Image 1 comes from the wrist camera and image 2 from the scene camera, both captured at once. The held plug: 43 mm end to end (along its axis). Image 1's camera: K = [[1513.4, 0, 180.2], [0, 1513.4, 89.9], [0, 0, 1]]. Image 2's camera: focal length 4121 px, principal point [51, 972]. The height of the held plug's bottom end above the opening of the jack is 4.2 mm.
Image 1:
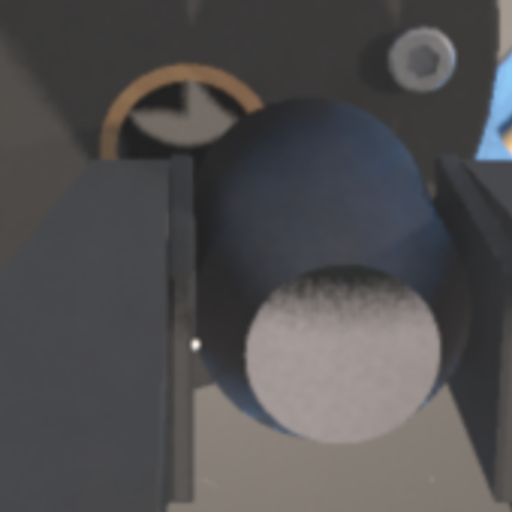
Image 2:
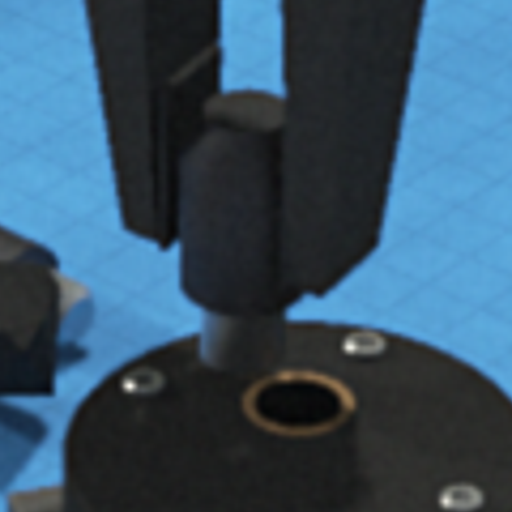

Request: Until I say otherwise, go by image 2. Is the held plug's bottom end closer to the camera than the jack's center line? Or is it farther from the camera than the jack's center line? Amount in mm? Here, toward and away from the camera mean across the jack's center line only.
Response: farther, 4.9 mm
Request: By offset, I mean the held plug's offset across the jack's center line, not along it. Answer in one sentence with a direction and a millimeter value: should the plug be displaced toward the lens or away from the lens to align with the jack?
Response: It should be displaced 4.9 mm toward the lens.
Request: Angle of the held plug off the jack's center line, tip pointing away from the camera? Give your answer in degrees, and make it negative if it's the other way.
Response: 0
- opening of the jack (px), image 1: [187, 149]
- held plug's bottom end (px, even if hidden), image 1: [293, 160]
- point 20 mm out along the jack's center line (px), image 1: [188, 217]
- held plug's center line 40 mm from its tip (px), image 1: [338, 335]
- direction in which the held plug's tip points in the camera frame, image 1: [0.00, -0.25, 0.97]
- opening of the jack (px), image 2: [298, 403]
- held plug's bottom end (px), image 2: [242, 362]
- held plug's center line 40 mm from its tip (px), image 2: [247, 129]
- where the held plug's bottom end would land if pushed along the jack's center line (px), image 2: [242, 384]
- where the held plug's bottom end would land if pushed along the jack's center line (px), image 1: [290, 147]
